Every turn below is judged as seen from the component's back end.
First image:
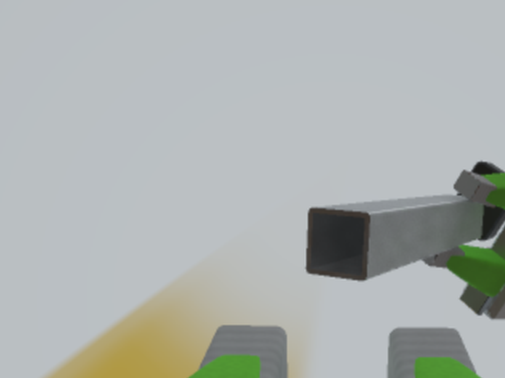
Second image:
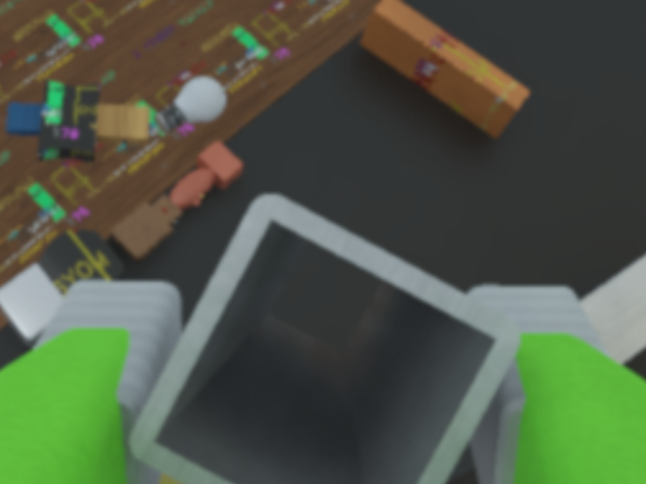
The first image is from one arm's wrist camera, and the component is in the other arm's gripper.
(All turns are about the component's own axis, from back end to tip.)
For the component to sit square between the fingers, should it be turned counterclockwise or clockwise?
Counterclockwise
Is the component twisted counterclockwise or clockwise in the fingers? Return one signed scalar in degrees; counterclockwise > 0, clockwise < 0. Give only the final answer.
-27.4
